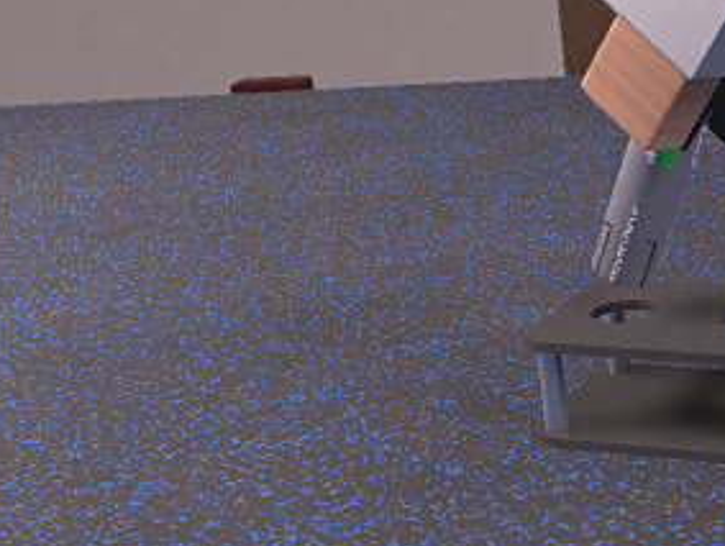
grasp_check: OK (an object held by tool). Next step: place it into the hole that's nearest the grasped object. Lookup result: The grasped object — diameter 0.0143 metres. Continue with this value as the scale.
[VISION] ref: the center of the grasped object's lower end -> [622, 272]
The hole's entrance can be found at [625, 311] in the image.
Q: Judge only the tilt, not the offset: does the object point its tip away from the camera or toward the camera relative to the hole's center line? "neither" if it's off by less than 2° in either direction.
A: Away

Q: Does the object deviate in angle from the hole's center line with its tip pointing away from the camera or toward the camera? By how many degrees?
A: Away, 10°

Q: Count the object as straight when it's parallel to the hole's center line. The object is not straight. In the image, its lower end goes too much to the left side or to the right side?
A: left

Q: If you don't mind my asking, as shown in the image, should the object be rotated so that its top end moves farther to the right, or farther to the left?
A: Its top end should move 21° farther to the left.
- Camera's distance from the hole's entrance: 28.8 cm
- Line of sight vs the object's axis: 65°
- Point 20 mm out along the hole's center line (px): [618, 223]
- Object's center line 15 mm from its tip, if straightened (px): [616, 205]
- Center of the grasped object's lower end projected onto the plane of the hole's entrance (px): [625, 311]
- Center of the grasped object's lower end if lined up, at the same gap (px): [622, 272]
